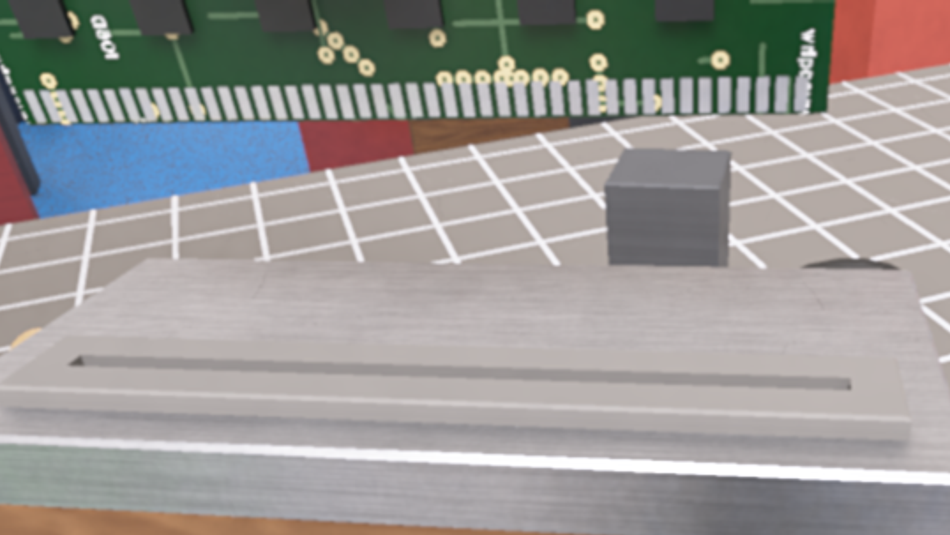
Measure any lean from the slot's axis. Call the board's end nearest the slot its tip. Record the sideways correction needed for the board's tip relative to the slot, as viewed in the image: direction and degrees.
Left, 3°

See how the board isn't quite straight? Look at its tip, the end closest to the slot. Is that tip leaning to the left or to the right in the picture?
Right

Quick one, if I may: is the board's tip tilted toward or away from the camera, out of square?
Away

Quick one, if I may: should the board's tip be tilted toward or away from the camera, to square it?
Toward

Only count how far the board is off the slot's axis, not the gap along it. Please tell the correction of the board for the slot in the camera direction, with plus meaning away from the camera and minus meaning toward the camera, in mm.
-11 mm
